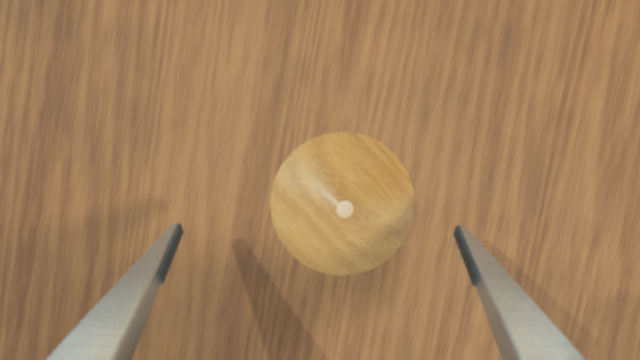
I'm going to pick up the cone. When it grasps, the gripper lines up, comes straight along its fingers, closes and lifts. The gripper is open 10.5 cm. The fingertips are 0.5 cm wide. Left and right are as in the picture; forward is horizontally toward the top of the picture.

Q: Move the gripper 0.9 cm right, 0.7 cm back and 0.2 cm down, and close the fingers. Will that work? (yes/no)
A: no

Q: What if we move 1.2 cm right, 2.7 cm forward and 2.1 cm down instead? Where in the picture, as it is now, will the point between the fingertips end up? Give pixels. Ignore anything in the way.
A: (346, 158)

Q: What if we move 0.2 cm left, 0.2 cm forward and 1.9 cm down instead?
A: (313, 215)

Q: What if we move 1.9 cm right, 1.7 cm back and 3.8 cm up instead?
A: (386, 310)

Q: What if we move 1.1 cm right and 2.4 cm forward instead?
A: (348, 166)

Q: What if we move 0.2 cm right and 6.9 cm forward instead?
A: (324, 47)

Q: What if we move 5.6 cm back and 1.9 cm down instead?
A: (318, 345)
